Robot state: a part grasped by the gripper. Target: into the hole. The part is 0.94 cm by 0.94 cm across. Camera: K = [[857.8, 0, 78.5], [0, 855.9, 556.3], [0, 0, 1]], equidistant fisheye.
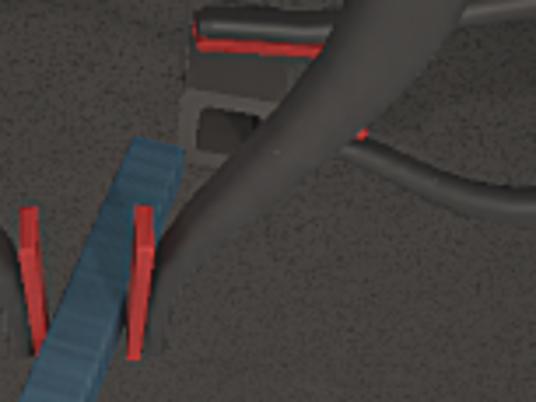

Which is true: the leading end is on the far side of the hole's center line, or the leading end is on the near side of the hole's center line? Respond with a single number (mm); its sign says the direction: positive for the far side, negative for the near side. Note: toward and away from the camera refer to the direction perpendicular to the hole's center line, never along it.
6.7

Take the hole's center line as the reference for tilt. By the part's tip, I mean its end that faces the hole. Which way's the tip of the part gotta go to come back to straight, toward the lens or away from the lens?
Away

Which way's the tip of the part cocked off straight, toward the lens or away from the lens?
Toward

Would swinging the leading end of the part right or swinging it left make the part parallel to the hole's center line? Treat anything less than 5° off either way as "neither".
left

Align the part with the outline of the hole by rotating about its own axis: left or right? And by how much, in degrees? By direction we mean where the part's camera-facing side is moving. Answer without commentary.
2.5° right

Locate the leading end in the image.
(157, 158)

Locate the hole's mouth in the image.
(227, 133)

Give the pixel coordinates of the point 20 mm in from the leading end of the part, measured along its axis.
(121, 244)

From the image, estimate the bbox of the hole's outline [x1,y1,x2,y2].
[193, 105, 263, 159]

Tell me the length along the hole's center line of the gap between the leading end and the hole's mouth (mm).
1.5

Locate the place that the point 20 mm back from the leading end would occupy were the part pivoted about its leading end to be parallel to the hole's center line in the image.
(145, 241)
